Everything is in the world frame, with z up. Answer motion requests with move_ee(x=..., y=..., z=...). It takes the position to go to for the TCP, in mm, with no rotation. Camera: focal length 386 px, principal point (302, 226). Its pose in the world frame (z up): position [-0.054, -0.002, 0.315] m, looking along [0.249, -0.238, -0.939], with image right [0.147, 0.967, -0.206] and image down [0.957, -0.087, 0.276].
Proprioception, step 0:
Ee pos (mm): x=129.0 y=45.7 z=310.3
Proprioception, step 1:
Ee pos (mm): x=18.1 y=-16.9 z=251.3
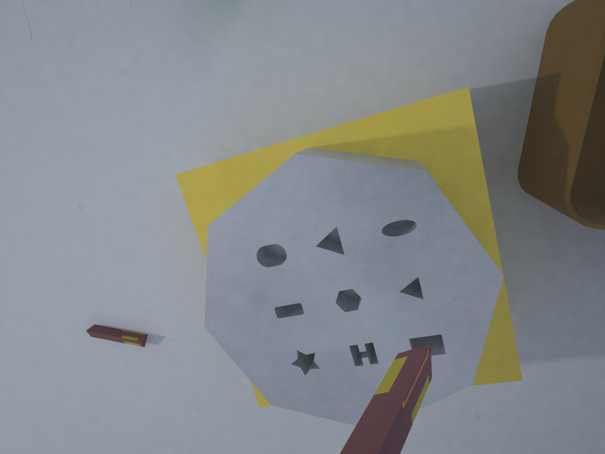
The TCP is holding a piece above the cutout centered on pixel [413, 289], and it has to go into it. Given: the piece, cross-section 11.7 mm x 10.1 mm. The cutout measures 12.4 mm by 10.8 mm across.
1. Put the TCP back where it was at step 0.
move_ee(x=129.0, y=45.7, z=310.3)

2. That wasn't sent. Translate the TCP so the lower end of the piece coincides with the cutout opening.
move_ee(x=32.5, y=-15.1, z=173.2)

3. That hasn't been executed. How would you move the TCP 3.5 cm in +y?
move_ee(x=18.1, y=18.1, z=251.3)
